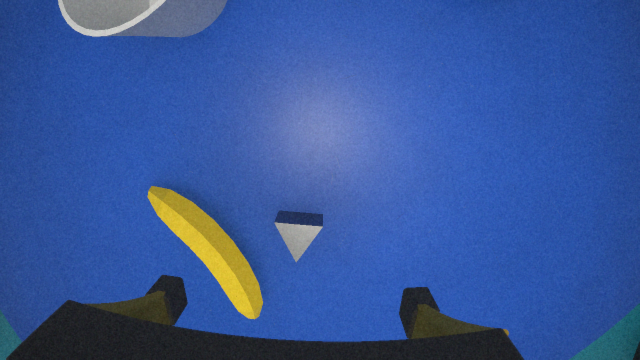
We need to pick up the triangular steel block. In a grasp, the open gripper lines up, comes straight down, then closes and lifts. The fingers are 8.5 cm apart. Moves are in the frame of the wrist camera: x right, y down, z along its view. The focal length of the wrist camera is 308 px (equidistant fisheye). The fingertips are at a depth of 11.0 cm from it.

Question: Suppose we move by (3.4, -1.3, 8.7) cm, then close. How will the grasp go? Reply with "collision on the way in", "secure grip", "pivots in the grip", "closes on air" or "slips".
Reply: collision on the way in
